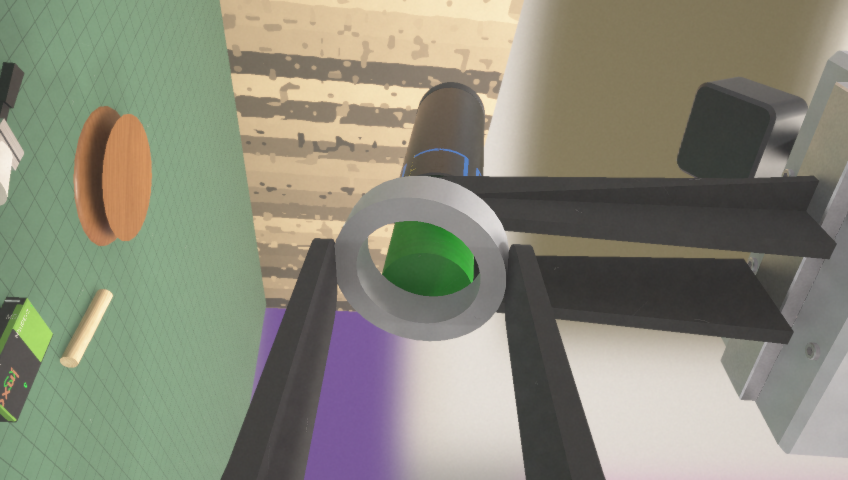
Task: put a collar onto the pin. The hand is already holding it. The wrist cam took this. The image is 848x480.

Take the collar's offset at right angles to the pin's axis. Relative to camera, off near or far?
Near
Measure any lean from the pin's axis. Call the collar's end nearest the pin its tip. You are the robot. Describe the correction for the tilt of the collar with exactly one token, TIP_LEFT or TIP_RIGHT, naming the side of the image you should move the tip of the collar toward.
TIP_LEFT
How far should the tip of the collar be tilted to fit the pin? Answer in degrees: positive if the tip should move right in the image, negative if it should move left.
-5.0°
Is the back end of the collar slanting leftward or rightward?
It slants leftward.
